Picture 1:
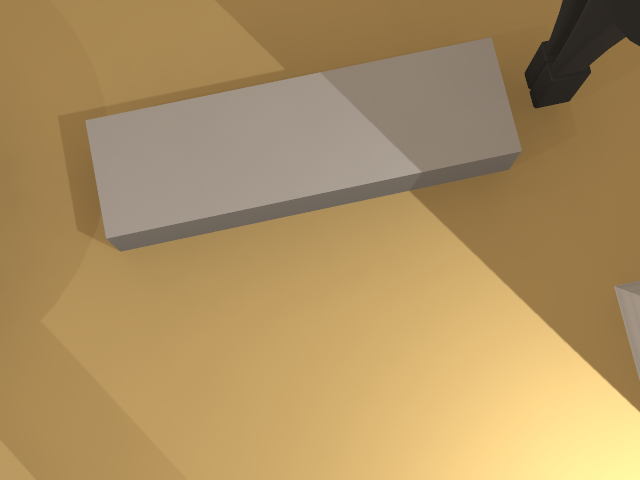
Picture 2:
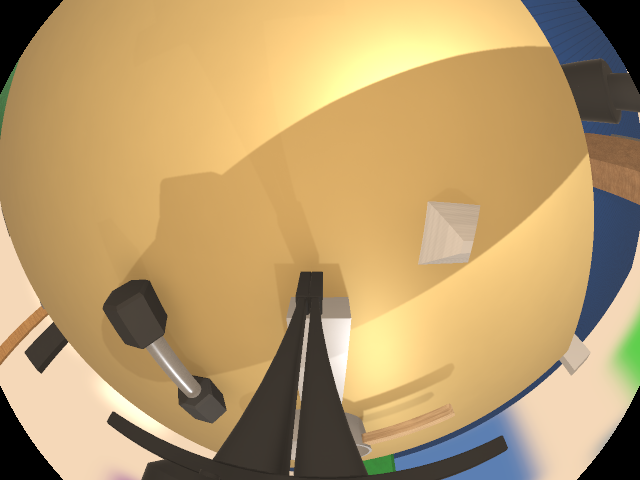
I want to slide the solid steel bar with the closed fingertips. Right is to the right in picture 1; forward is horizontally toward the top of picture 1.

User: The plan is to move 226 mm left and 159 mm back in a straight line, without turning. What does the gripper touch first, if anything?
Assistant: The solid steel bar
